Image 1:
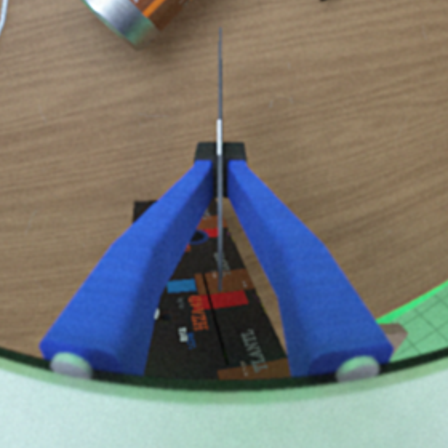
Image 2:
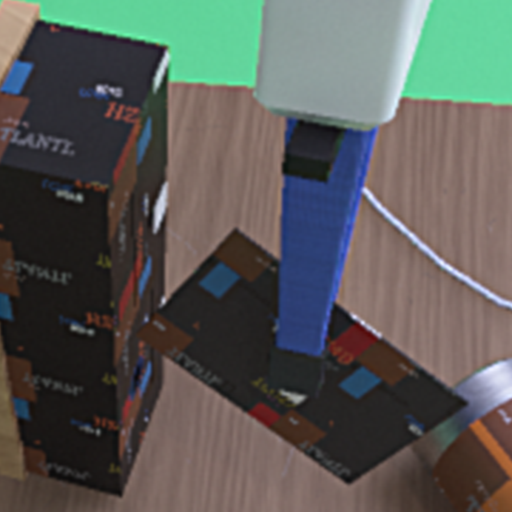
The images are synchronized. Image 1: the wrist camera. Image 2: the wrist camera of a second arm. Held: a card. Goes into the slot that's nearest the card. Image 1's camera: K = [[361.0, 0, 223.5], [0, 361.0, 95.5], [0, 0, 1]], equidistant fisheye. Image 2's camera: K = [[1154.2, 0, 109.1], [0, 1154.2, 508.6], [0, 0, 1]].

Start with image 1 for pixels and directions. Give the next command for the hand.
Tilt the card's back end 29° toward the viewer, pivoting on its tip. Turn it 11° anticlockwise, as seen from its back end. Move the card 3 mm to the left and 2 mm toward the viewer. Then guide it straight in.
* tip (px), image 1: (220, 278)
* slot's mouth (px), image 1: (213, 313)
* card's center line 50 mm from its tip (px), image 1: (220, 146)
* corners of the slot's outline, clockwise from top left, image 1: (201, 274), (204, 274), (229, 362), (225, 363)
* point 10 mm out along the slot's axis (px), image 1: (212, 293)
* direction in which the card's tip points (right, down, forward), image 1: [0.00, 0.93, -0.36]
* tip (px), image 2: (181, 284)
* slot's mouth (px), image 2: (134, 259)
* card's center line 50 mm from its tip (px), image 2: (315, 380)
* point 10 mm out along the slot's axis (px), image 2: (166, 267)
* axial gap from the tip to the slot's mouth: 16 mm
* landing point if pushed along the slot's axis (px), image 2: (130, 272)
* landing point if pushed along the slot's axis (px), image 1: (221, 309)
